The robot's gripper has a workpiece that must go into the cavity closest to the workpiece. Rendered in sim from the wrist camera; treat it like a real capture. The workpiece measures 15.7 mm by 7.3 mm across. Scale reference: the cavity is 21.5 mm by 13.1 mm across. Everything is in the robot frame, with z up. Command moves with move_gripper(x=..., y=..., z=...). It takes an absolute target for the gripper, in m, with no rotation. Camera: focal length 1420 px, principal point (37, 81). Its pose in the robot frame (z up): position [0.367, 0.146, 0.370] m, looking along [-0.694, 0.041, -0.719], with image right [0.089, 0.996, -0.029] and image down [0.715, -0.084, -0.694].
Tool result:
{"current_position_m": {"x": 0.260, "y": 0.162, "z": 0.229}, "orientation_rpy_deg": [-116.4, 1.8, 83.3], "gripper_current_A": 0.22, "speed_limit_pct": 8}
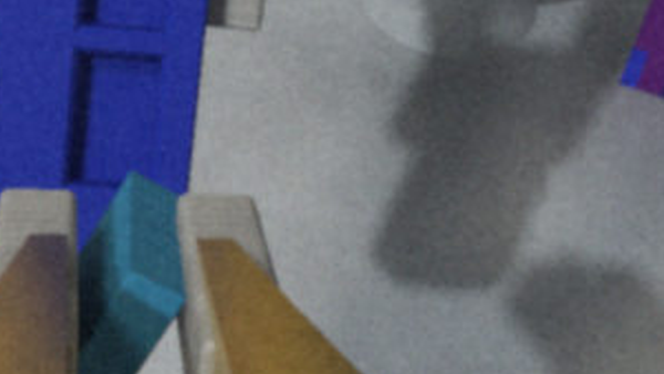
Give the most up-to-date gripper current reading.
0.22 A
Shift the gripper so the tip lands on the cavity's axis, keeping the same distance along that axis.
move_gripper(x=0.257, y=0.161, z=0.233)
